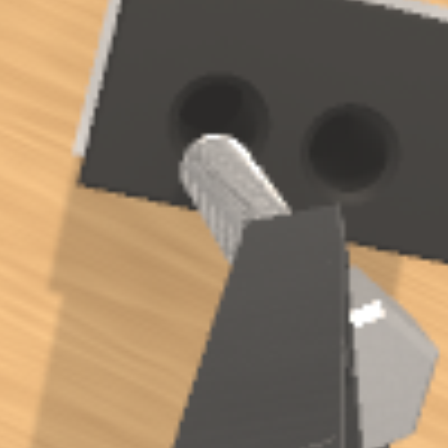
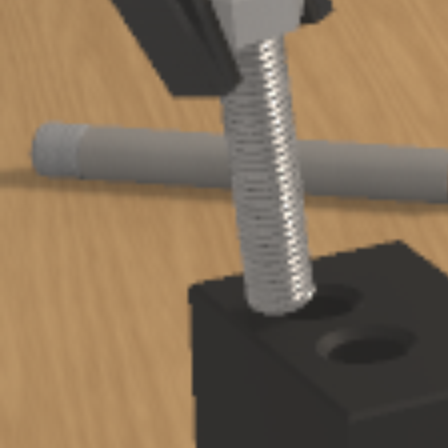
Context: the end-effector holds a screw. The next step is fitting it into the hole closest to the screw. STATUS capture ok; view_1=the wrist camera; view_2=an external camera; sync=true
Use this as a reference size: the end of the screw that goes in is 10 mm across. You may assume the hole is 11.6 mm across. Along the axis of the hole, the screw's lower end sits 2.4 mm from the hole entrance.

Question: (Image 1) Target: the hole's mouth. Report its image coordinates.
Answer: (219, 124)

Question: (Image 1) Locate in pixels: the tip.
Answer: (214, 165)

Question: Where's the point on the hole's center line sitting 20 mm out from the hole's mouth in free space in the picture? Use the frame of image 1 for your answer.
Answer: (227, 145)

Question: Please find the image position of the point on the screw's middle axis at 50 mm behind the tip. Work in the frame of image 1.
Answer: (328, 344)

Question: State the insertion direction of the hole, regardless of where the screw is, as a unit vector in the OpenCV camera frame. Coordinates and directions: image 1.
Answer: [-0.13, -0.03, 0.99]

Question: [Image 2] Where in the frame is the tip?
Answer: (280, 294)

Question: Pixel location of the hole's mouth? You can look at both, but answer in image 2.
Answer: (314, 301)

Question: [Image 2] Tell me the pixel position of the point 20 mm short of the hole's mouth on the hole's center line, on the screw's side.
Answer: (310, 175)

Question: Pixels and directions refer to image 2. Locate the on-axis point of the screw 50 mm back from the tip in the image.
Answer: (245, 16)

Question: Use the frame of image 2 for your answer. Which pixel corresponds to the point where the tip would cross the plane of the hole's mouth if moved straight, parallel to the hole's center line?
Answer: (280, 310)

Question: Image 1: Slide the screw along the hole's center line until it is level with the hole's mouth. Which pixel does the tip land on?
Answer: (213, 163)

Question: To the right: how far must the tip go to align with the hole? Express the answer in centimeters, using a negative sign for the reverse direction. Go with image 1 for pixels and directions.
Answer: +0.07

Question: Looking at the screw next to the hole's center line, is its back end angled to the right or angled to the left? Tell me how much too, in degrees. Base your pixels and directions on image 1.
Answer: right, 11°

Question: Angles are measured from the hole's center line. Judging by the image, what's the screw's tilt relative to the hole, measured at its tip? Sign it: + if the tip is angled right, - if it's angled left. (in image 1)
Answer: -11°

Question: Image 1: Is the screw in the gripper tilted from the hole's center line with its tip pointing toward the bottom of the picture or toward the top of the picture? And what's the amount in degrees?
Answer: up, 12°

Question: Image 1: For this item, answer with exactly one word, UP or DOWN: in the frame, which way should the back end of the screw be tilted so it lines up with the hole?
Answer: UP

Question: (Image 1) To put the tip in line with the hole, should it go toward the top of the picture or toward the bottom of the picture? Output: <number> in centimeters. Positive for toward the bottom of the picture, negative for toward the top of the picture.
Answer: -0.54

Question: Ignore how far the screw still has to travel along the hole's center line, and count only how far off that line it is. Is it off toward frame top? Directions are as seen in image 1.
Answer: No

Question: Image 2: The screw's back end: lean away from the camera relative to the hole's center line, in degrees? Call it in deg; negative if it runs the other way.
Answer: -16

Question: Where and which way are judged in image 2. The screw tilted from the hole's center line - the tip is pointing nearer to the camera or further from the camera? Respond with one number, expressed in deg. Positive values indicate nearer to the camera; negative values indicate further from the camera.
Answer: -16
